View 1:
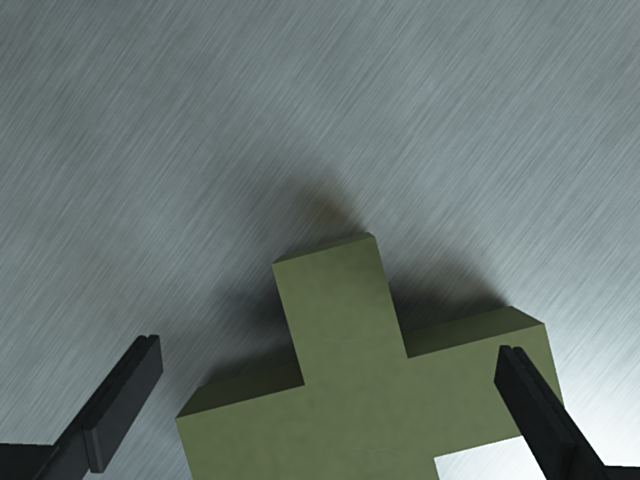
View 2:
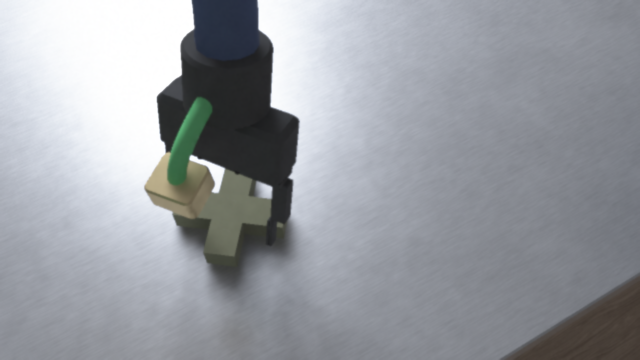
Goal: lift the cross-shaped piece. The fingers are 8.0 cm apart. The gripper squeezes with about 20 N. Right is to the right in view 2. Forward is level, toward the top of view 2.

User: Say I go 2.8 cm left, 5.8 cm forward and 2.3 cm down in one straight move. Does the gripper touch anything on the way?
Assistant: Yes
